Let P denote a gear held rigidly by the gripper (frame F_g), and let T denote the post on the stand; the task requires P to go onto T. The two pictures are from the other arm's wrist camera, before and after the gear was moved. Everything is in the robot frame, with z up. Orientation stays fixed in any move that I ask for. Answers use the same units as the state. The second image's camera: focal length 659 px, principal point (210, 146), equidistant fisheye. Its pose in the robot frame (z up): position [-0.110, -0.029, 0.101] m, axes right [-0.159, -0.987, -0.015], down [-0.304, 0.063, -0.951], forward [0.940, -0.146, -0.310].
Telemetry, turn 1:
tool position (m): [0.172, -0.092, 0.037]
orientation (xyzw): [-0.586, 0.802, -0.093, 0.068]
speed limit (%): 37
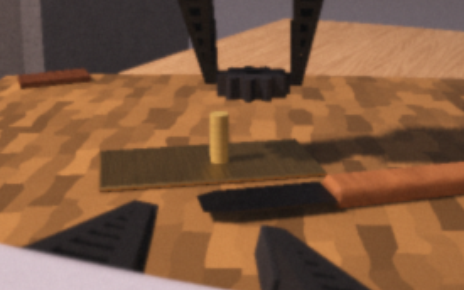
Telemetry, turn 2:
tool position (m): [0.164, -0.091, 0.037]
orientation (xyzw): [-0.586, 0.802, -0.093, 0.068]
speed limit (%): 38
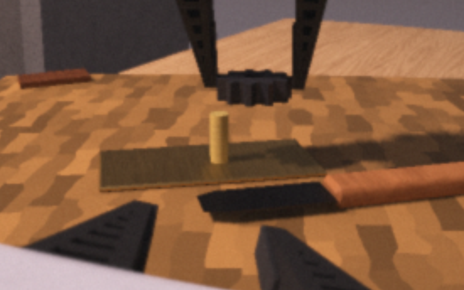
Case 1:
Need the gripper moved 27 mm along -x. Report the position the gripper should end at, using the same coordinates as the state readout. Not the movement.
[0.137, -0.091, 0.037]

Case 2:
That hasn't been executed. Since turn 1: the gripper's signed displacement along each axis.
[-0.008, 0.001, 0.000]
